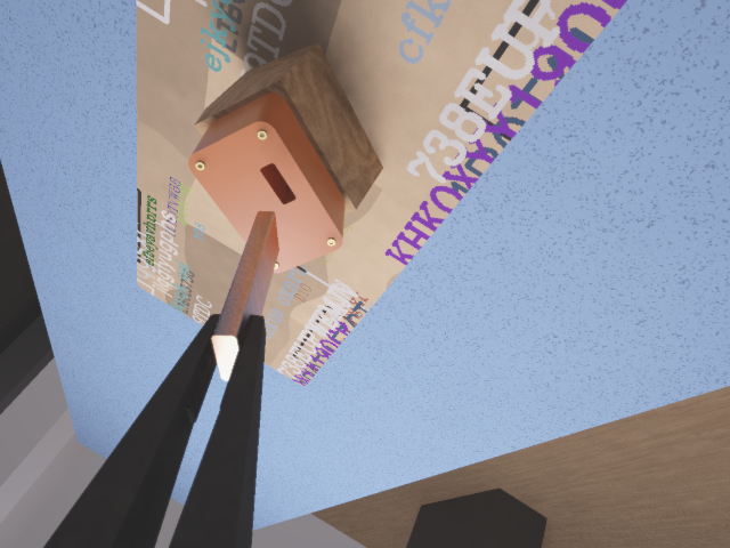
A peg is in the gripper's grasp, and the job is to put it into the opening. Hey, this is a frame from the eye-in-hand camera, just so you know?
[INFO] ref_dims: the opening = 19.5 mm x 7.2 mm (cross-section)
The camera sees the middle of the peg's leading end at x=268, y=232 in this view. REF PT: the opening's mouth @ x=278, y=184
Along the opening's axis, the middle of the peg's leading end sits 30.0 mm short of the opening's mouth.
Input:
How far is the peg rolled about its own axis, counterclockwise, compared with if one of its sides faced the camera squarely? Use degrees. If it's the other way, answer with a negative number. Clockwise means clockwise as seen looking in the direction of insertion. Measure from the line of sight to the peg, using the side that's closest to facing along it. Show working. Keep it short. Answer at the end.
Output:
Across its tip, its midline runs from x=259, y=231 to x=277, y=232
Square to the camera, that would run from x=259, y=229 to x=277, y=235
So it's rolled about 20° counterclockwise
Answer: +20

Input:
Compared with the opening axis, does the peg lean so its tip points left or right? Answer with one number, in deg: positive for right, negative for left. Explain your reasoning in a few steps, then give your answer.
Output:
Tip at x=268, y=232
50 mm back along its center line: x=240, y=322
If it were straight, that would be at x=244, y=320
The difference has a component of 3.9 px left
At about 3.26 px/mm, that's 3.9 / 3.26 = 1.2 mm
Its rear end leans asin(1.2 / 50) = 1° that way, so its tip points right
Answer: +1

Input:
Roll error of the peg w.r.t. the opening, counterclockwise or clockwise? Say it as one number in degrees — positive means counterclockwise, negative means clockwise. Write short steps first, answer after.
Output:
Across its tip, its midline runs from x=259, y=231 to x=277, y=232
Matched to the opening, that would run from x=261, y=235 to x=276, y=229
So it's rolled about 27° clockwise
Answer: -27

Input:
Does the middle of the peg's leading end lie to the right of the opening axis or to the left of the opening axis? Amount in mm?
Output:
Right, 1.2 mm

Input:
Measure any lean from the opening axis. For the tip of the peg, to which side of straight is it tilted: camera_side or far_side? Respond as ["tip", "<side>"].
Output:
["tip", "camera_side"]

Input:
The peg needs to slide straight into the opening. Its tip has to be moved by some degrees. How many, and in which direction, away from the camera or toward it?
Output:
2 degrees, away from the camera.

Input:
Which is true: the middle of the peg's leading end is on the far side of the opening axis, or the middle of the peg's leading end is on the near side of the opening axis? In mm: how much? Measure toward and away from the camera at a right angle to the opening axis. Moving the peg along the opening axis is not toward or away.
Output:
Far side, 4.5 mm

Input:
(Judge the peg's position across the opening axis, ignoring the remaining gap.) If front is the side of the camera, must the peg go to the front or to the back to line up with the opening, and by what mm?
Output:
To the front, 4.5 mm.
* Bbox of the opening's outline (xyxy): [258, 162, 297, 205]
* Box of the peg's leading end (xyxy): [256, 210, 279, 252]
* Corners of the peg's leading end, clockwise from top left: x=256, y=210, x=275, y=211, x=279, y=252, x=262, y=252
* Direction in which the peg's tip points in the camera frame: [0.04, -0.62, 0.78]
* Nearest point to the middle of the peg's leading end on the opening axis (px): x=267, y=222
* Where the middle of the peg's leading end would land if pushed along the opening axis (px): x=278, y=193
